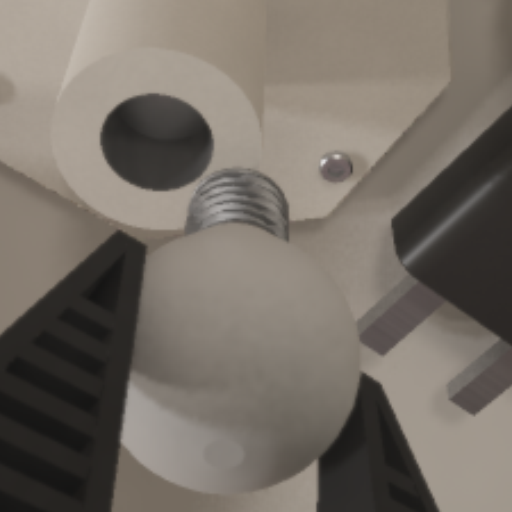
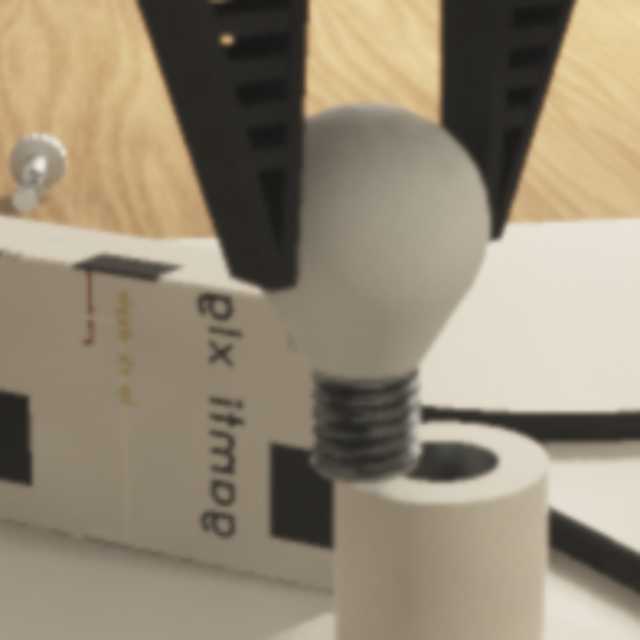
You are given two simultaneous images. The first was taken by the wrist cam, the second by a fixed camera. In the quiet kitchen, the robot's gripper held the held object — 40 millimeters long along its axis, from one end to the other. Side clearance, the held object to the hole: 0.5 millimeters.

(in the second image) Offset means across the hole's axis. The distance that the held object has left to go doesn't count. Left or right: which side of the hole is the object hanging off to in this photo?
left
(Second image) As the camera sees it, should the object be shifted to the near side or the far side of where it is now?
the far side
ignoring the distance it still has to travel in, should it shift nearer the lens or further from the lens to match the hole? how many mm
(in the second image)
further from the lens, 8 mm
